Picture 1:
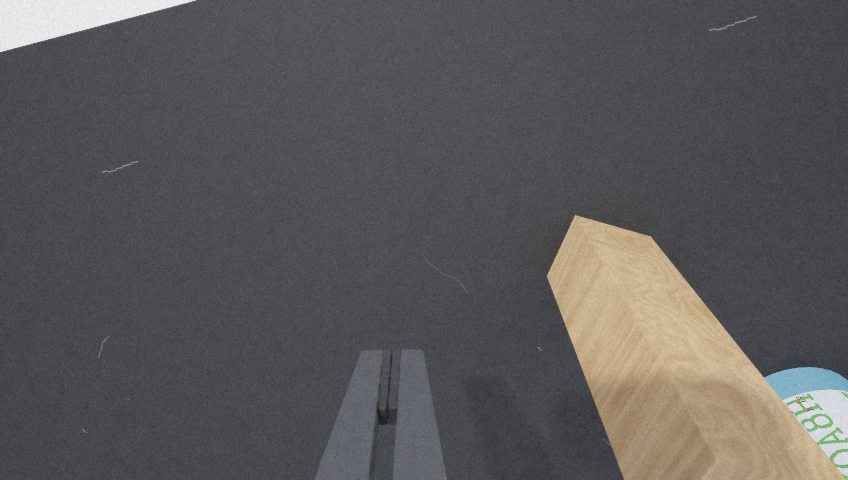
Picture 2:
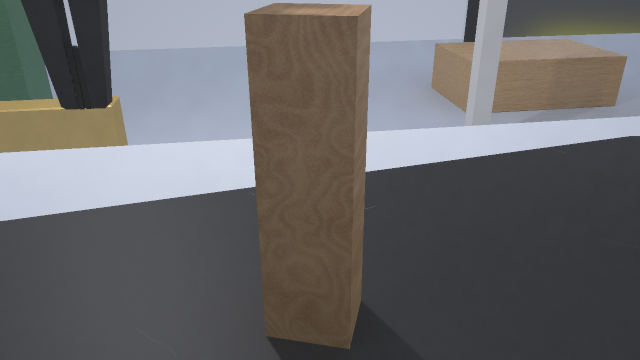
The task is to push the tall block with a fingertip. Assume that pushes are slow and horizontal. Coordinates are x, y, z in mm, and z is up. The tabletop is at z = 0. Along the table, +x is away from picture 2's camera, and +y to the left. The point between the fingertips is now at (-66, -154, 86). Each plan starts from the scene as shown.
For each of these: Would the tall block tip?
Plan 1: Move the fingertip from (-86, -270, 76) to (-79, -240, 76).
Yes
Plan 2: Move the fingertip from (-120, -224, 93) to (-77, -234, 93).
Yes
